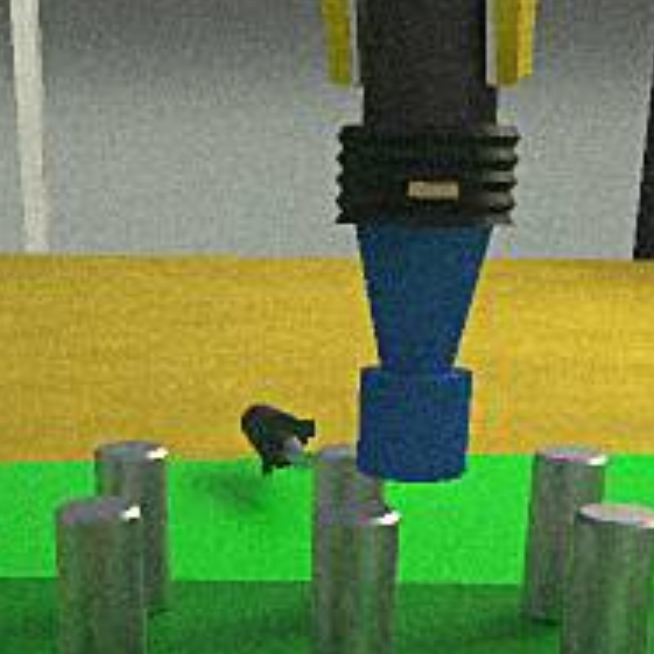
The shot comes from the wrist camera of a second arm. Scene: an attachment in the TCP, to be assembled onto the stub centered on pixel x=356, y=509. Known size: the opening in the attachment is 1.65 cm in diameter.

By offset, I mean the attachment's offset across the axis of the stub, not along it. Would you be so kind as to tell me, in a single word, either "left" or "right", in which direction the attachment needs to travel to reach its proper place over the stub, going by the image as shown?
left
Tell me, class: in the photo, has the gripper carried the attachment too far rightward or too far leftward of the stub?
It has carried it too far rightward.
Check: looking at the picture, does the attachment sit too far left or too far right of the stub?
Too far right
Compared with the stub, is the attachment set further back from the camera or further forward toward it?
Further back
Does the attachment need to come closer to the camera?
Yes.
